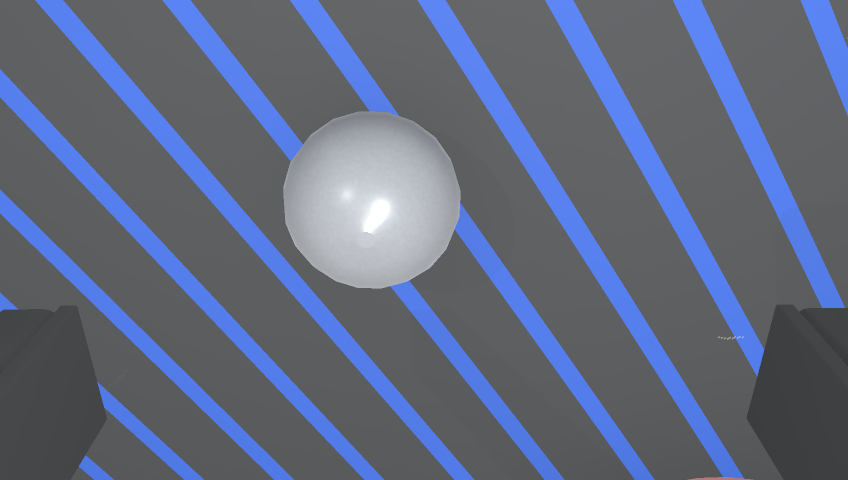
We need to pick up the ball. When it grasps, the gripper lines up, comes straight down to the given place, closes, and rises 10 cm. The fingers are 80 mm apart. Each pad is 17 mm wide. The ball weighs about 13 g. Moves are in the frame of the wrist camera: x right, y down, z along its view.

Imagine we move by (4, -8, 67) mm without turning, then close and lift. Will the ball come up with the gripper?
No

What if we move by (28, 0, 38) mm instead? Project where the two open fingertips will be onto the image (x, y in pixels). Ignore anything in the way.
(354, 325) and (814, 324)

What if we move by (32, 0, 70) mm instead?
(387, 307) and (749, 306)
